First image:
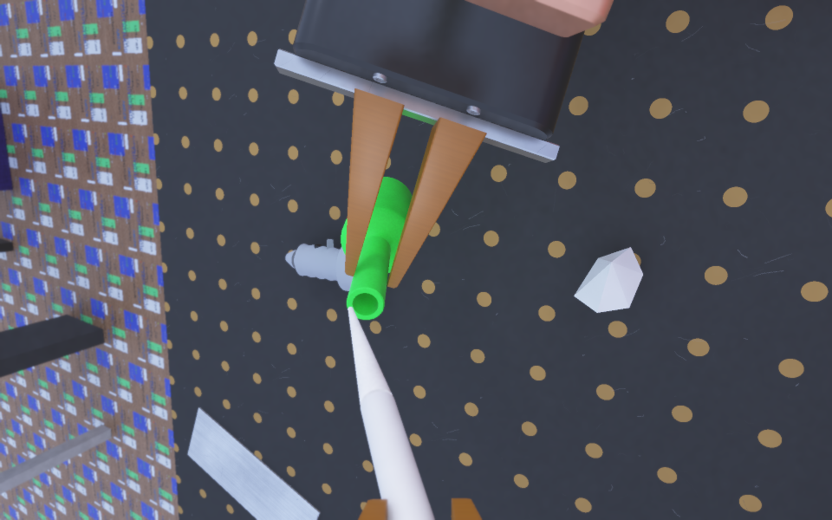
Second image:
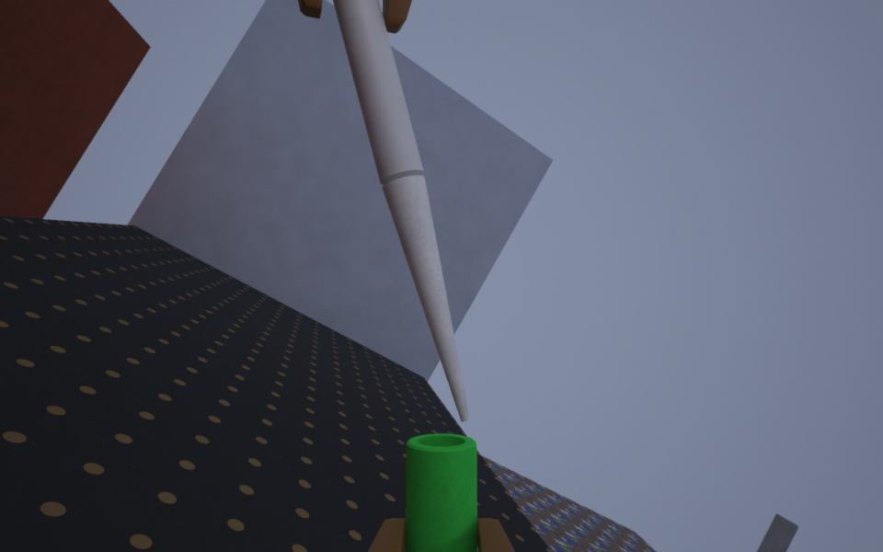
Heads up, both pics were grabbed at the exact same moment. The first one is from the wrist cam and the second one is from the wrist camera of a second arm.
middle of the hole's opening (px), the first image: [365, 304]
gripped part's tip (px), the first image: [350, 308]
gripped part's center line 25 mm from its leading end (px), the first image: [362, 351]
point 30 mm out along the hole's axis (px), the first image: [355, 356]
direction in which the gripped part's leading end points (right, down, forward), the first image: [-0.27, -0.41, 0.87]
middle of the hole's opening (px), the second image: [441, 440]
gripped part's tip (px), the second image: [465, 420]
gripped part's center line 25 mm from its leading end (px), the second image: [432, 292]
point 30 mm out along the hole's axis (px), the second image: [441, 280]
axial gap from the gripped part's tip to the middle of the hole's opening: 4 mm
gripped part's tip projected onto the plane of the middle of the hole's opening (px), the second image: [465, 439]
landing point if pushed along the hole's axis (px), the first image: [351, 303]

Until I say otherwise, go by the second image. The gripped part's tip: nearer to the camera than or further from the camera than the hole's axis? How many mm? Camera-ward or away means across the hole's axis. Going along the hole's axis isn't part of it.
1 mm further

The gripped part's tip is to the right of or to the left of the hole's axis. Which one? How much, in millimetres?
5 mm right

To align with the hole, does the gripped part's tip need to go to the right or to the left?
left

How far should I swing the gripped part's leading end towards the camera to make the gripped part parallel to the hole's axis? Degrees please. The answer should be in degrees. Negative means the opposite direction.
+5
